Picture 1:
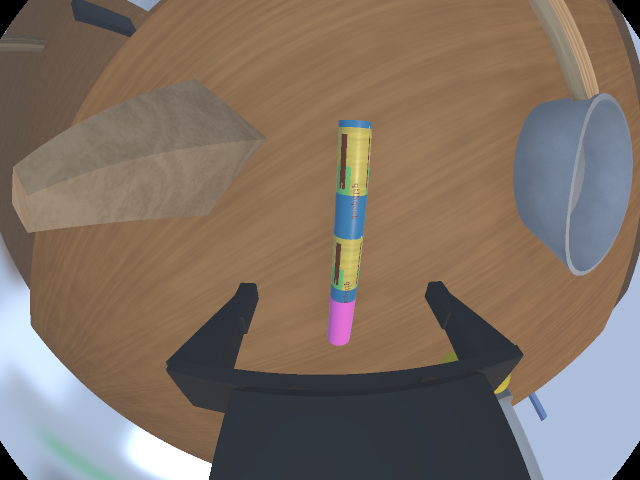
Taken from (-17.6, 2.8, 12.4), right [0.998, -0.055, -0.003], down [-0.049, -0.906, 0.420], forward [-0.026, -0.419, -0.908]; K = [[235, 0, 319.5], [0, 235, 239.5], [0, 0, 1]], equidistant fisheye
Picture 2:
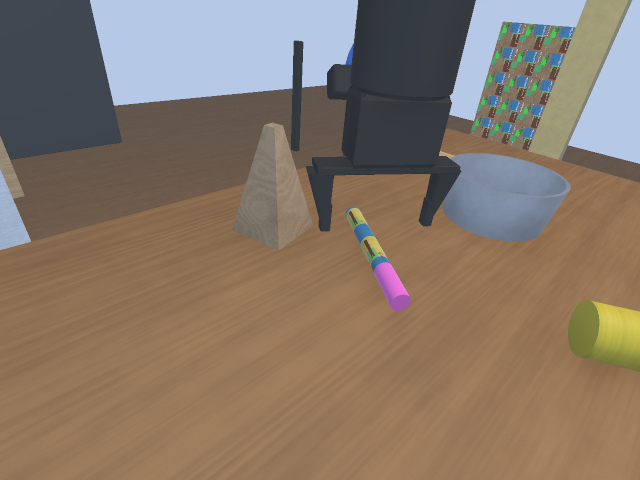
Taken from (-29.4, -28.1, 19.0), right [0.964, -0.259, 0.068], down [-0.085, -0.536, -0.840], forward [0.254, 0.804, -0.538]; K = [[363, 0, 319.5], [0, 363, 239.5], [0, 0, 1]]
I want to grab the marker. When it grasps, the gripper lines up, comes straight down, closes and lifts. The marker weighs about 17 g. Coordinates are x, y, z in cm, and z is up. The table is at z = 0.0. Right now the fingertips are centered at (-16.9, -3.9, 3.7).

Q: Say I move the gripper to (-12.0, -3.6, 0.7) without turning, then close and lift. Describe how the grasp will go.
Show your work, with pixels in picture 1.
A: Open fingertips: (353, 250) and (474, 249)
Their height above the table: 0.7 cm
Way in: a finger hits the marker at (349, 250).
Answer: A finger hits the marker on the way in.
